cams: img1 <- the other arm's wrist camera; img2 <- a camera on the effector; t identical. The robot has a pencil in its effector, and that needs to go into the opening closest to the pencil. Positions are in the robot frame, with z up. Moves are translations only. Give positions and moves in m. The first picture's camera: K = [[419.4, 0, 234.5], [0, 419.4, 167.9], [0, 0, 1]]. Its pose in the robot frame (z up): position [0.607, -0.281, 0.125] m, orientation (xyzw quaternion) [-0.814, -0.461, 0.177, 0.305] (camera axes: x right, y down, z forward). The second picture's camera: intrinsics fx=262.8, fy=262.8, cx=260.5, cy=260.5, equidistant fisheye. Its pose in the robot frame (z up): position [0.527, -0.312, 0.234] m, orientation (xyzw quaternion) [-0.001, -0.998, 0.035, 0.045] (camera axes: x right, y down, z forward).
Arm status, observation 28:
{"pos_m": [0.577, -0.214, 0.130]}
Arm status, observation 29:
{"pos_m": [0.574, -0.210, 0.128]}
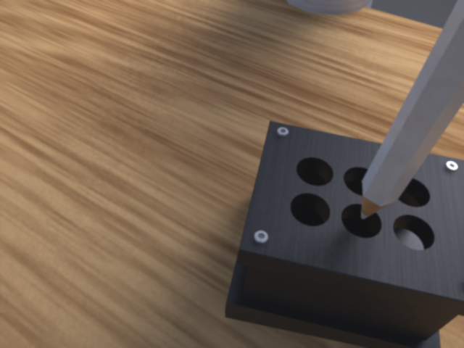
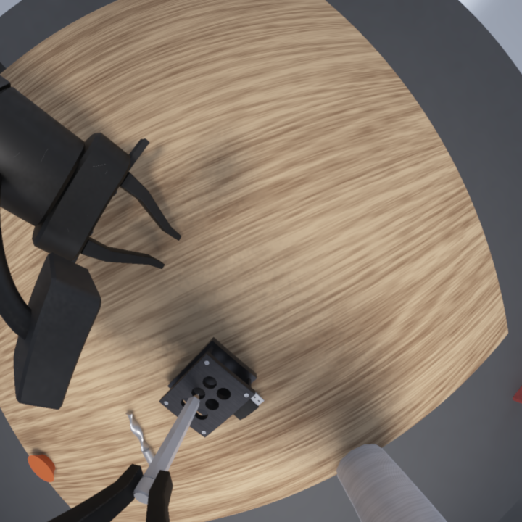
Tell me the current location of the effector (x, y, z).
[0.574, -0.210, 0.128]
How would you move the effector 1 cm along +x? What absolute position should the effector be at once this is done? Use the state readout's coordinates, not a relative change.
[0.584, -0.210, 0.128]
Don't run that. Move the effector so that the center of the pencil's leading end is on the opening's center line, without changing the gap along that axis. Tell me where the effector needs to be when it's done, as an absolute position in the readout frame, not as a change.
[0.574, -0.210, 0.128]
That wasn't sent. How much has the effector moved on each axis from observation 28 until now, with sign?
[-0.003, 0.004, -0.002]
